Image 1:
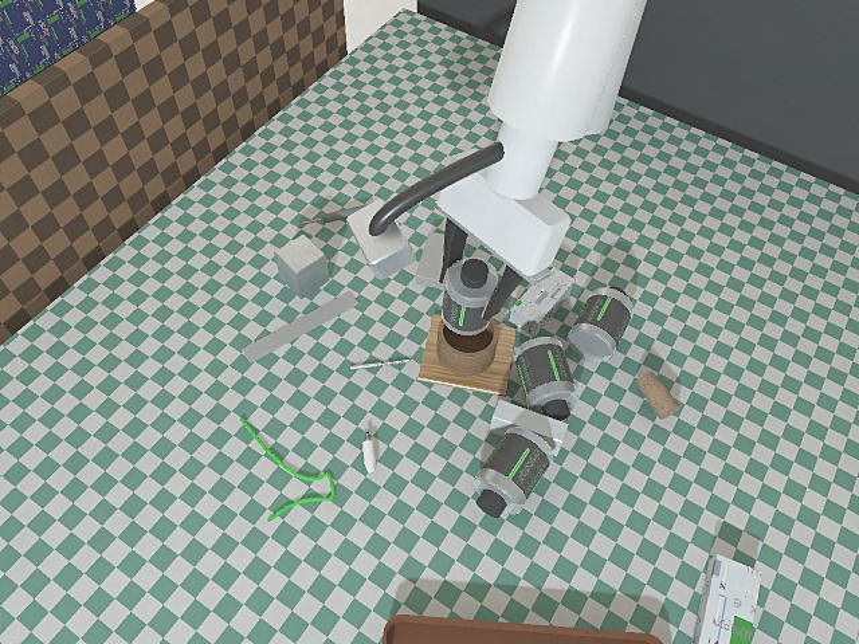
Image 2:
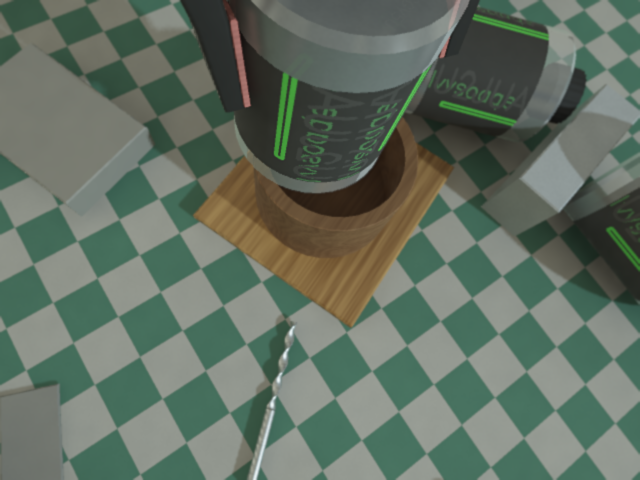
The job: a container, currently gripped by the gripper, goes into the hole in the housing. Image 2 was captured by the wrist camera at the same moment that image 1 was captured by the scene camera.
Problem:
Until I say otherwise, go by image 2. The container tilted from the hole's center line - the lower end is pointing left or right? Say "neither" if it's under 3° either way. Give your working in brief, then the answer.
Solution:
Lower end at (309, 127)
30 mm back along its center line: (326, 62)
If it were straight, that would be at (320, 63)
The difference has a component of 4.7 px right
At about 3.95 px/mm, that's 4.7 / 3.95 = 1.2 mm
Its top leans asin(1.2 / 30) = 2° that way, so its lower end points left
=> neither
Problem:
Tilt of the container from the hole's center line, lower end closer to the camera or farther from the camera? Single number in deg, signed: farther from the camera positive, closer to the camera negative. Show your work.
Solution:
Lower end at (309, 127)
30 mm back along its center line: (326, 62)
If it were straight, that would be at (320, 63)
The difference has a component of 2.6 px farther from the camera
At about 3.24 px/mm, that's 2.6 / 3.24 = 0.8 mm
Its top leans asin(0.8 / 30) = 2° that way, so its lower end points closer to the camera
=> -2
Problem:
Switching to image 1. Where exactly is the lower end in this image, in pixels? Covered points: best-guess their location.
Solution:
(466, 315)
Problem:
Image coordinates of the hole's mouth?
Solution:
(468, 331)
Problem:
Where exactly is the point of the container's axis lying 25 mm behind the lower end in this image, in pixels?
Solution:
(468, 300)
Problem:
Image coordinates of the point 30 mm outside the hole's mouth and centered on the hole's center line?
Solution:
(471, 313)
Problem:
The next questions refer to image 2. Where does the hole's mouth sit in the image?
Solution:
(337, 151)
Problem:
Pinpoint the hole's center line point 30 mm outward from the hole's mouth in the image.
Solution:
(353, 99)
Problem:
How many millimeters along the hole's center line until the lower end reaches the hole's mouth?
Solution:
11.9 mm
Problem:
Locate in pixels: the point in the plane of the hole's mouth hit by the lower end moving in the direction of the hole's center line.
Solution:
(306, 146)
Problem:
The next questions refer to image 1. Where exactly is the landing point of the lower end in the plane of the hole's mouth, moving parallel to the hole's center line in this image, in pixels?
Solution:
(465, 322)
